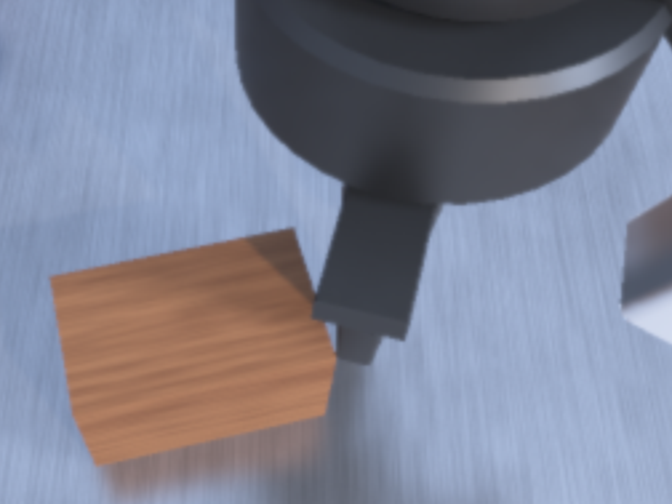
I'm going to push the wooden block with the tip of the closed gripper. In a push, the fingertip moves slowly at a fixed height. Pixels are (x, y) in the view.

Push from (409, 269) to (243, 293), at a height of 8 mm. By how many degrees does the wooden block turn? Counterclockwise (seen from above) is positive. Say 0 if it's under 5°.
15
